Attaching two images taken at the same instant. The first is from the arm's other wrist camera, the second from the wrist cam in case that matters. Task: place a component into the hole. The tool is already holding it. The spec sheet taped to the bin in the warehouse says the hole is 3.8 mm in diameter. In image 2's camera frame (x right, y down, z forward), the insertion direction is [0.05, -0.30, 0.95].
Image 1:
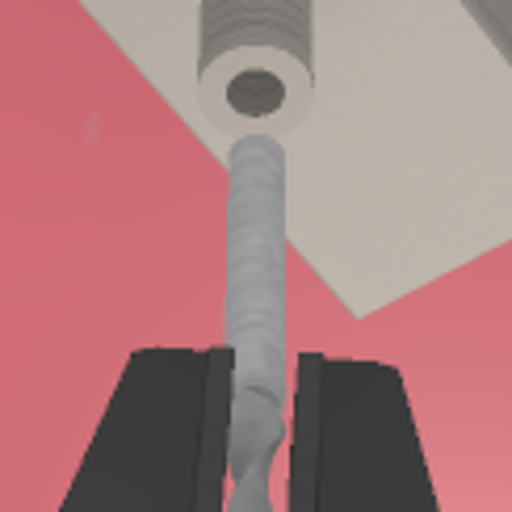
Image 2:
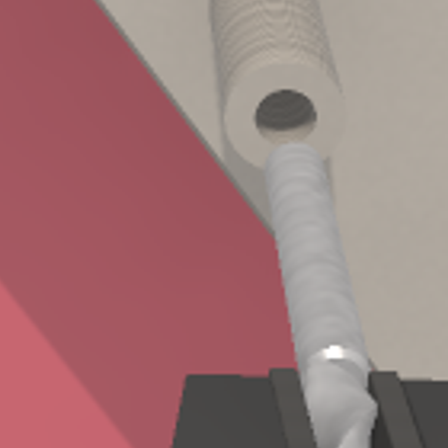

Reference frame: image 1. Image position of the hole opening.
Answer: (255, 93)
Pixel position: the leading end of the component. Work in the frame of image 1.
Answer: (256, 153)
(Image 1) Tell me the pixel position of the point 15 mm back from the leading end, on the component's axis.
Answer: (255, 314)
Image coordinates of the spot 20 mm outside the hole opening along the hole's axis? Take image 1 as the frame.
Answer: (254, 300)
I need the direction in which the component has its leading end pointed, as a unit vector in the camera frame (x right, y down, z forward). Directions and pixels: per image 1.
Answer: [-0.06, -0.52, 0.85]
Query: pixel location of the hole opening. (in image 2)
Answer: (285, 117)
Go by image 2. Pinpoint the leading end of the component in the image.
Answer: (293, 166)
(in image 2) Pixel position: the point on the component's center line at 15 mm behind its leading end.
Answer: (320, 301)
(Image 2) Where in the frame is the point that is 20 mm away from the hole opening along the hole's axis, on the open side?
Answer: (319, 287)
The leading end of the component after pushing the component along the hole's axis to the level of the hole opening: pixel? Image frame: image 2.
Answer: (283, 118)
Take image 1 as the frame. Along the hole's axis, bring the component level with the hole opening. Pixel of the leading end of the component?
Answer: (257, 92)
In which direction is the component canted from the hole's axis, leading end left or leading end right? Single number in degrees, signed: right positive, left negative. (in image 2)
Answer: 0
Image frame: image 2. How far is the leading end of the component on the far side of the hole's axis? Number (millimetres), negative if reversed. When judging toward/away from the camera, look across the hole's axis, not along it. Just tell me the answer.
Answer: 0.0
